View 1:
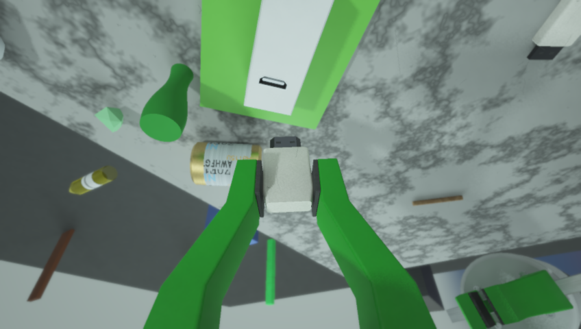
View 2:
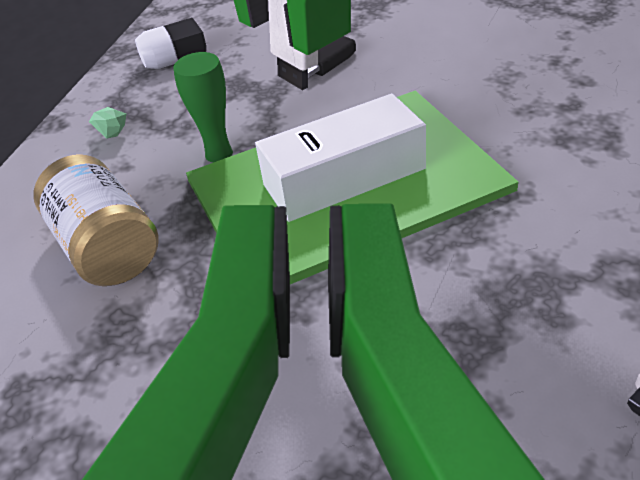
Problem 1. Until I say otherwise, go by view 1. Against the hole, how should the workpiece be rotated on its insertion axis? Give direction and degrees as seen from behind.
Clockwise 16.1°
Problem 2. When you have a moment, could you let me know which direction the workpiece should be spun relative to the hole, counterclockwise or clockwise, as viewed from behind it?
Clockwise
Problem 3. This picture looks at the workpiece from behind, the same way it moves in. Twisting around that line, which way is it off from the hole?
Counterclockwise.
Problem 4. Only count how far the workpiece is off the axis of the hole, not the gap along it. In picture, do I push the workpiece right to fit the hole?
No
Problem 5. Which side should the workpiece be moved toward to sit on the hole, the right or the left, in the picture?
left
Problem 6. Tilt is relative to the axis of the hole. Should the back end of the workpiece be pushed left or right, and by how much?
Left, 1.6°
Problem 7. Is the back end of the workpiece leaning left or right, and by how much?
Right, 1.6°
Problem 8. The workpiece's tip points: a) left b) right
a
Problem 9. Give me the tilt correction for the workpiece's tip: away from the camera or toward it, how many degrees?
Toward the camera, 6.3°
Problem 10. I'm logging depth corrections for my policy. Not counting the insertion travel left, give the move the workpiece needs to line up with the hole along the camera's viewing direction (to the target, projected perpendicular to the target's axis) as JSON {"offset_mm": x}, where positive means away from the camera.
{"offset_mm": -7}
